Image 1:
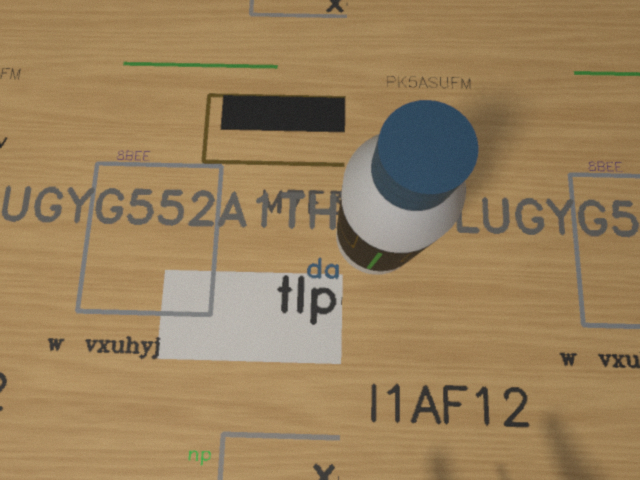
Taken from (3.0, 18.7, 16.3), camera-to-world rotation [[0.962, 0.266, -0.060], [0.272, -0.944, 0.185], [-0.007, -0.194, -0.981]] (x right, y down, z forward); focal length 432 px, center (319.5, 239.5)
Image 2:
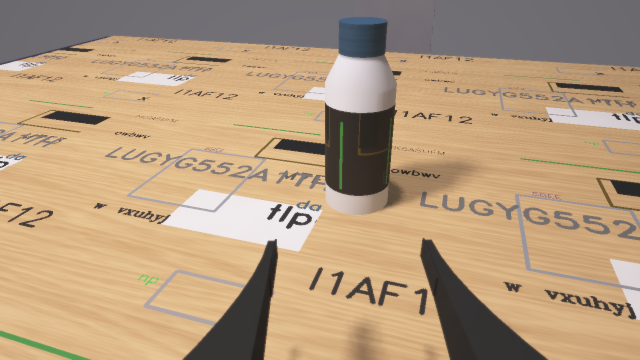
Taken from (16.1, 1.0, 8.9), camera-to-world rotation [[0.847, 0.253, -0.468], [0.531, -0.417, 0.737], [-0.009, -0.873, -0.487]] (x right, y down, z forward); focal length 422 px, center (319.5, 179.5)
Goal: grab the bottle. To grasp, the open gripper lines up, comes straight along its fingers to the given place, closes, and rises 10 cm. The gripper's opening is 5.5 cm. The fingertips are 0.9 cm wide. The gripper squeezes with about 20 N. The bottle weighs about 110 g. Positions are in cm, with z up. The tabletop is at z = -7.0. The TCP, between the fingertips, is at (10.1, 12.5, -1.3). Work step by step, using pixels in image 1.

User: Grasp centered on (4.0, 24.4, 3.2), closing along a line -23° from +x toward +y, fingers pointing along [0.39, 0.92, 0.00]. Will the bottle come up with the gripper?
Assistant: Open fingertips: (336, 111) and (474, 212)
Their height above the table: 10.2 cm
Way in: clear.
The fingers overlap it by 1.5 cm from their tips.
Width at the pads: 3.1 cm
Once gripped, the pads press on it about 25° from head-on.
Weight: about 110 g
Center of mass: (390, 209)
The pads can hold that.
Answer: Yes
